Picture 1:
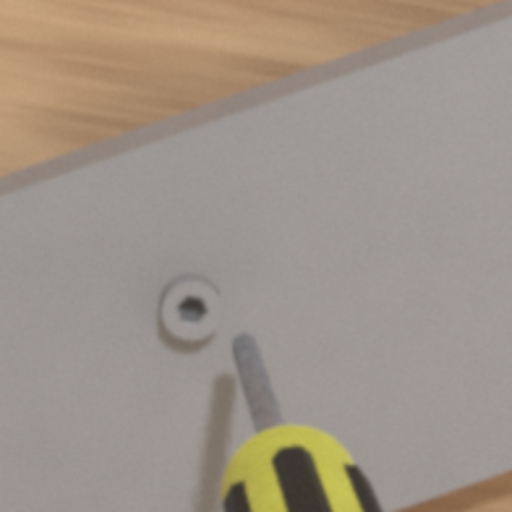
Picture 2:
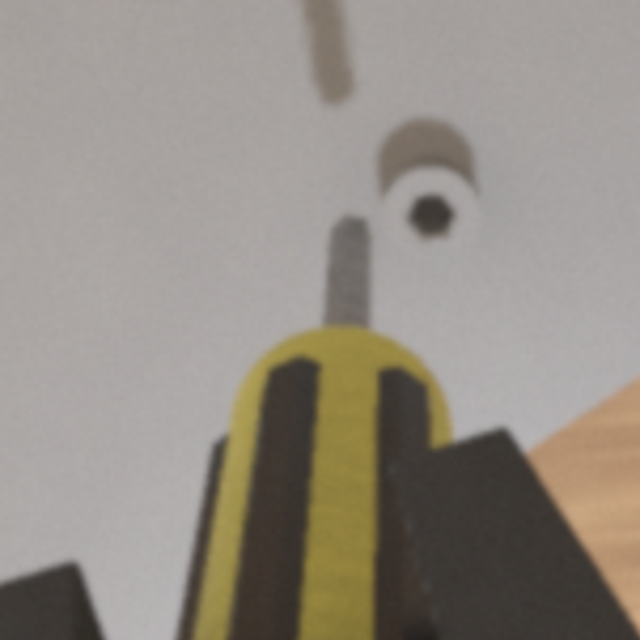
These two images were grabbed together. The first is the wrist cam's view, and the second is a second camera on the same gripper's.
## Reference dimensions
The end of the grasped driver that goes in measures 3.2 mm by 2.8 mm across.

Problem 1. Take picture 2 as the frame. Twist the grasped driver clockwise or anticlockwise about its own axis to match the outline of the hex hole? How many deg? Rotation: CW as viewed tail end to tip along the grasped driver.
Anticlockwise, 18.7°
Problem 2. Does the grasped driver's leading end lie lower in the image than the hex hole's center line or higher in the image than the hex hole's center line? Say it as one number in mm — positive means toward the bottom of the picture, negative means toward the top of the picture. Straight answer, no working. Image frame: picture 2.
-0.4
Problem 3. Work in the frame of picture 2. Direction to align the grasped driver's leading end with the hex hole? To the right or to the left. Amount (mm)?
Right, 6.2 mm
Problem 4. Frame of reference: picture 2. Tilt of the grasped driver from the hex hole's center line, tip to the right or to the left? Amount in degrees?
0.0°
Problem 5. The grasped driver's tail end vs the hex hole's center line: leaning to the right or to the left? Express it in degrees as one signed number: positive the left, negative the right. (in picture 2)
0.0
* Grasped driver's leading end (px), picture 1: (243,344)
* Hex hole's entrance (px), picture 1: (192,311)
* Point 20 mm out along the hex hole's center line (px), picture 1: (204,361)
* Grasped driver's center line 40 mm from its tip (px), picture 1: (282,467)
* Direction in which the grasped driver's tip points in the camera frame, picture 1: [-0.11, -0.25, 0.96]
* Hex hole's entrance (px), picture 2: (431,215)
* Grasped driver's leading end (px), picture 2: (351,232)
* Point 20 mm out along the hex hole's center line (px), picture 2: (435,287)
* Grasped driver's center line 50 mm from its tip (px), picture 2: (339,459)
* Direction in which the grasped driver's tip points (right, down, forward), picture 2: [0.09, -0.17, 0.98]
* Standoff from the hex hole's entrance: 7.2 mm
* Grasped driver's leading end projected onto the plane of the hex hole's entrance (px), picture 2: (352,209)
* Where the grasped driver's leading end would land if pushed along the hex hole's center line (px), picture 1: (237,326)
